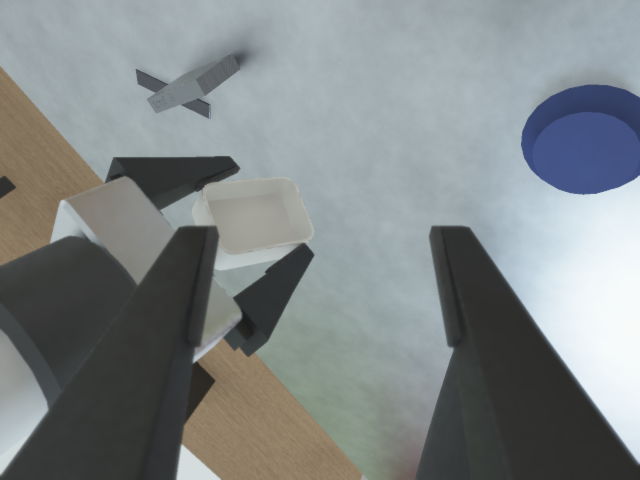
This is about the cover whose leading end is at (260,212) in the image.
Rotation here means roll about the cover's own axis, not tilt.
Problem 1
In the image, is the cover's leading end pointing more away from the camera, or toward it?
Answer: Toward

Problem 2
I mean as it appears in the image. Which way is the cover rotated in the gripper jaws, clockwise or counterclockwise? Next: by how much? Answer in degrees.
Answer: 23° clockwise

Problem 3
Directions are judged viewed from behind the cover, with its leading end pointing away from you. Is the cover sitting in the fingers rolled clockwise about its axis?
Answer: No
